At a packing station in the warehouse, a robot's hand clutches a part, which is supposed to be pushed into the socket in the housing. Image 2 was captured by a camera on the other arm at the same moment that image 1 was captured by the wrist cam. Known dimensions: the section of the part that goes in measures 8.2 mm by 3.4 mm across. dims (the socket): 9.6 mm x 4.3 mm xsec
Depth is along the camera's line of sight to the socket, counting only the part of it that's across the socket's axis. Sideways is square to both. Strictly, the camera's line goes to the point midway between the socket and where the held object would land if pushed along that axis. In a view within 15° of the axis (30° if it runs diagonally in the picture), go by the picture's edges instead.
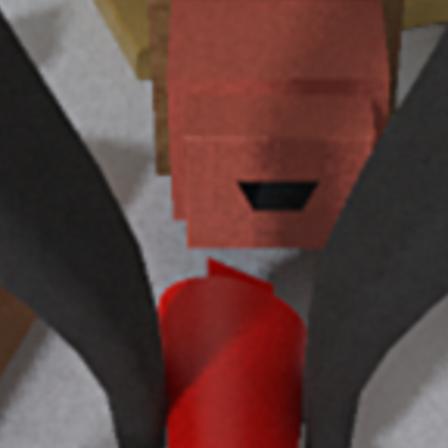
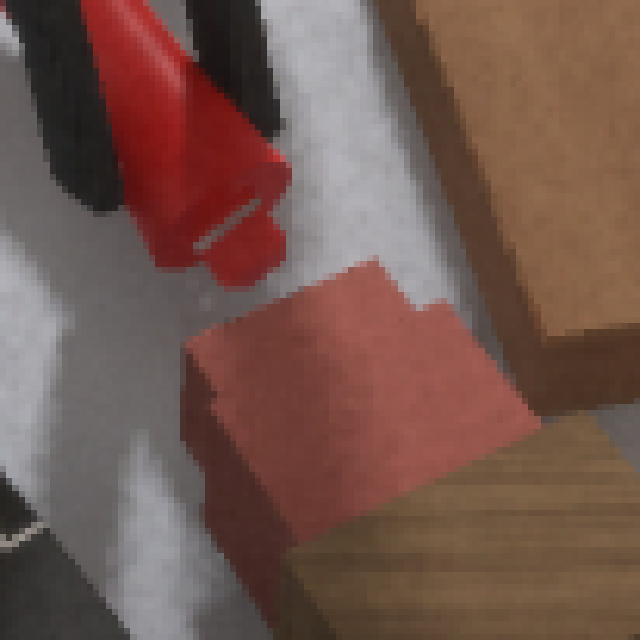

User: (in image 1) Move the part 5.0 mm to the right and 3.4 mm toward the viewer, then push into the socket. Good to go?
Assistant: Not yet. Twist the part 28 degrees anticlockwise, as seen from its back end. Then make that move, and push it straight in.
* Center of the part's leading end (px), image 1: (233,281)
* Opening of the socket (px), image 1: (277,196)
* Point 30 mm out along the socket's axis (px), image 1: (282,376)
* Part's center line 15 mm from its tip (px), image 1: (234,370)
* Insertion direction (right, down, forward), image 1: [0.00, -0.75, 0.66]
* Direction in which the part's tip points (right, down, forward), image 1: [-0.01, -0.73, 0.69]
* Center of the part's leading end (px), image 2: (261,269)
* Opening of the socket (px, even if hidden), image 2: (275,345)
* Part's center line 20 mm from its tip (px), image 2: (164,132)
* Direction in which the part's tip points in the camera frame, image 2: [0.48, 0.66, -0.58]
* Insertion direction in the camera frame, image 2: [0.48, 0.64, -0.60]
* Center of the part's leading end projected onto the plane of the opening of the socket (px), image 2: (317,347)
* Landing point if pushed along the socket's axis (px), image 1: (234,220)
